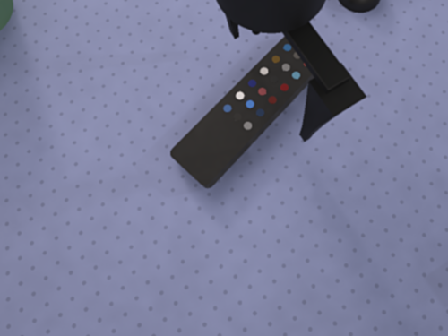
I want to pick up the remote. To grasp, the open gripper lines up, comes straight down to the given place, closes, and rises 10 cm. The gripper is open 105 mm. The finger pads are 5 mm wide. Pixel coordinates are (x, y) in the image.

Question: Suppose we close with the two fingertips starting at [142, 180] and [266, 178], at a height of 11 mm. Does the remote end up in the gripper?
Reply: No
